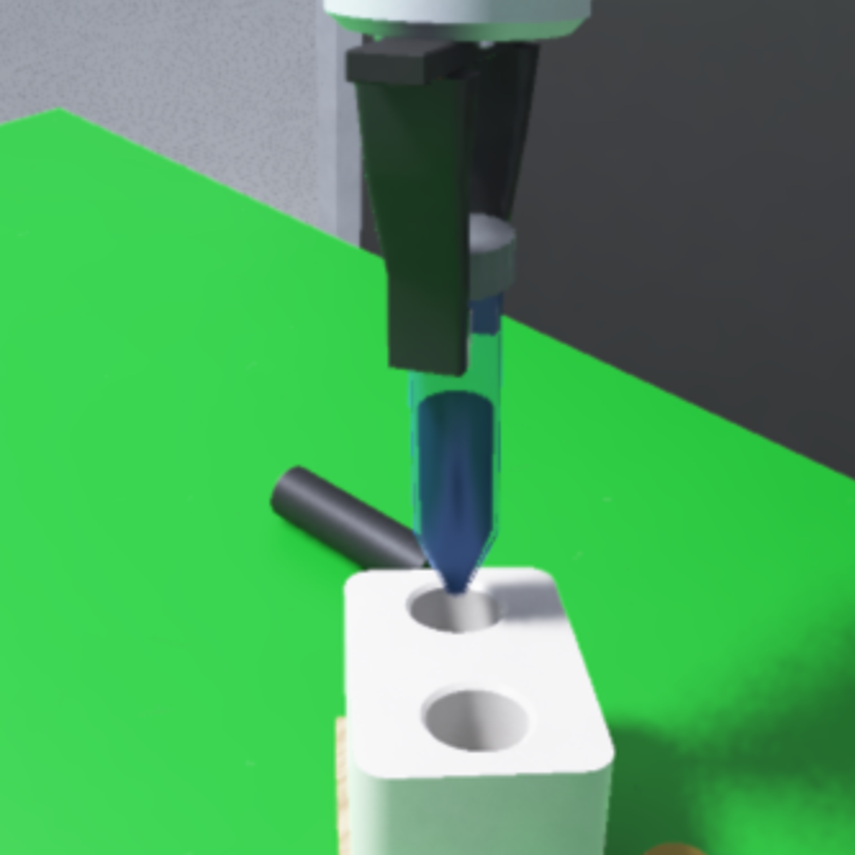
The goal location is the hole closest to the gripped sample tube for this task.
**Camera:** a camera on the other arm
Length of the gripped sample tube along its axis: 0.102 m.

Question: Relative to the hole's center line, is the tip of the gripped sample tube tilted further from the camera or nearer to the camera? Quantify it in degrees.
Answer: 6 deg further
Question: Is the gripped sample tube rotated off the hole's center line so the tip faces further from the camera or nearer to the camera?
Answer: further
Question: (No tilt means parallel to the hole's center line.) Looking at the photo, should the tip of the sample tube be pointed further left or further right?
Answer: It should be pointed further left.
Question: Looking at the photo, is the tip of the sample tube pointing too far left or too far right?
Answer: It's pointing too far right.
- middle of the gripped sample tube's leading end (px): (456, 591)
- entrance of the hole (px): (456, 605)
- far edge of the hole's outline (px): (456, 582)
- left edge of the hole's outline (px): (410, 603)
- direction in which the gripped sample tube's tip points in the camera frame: [0.02, 0.87, 0.50]
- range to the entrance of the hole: 33.9 cm
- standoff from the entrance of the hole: 4.5 mm
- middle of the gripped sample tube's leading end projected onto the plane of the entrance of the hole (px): (455, 605)
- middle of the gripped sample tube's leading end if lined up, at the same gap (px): (456, 591)
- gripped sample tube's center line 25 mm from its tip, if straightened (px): (459, 508)
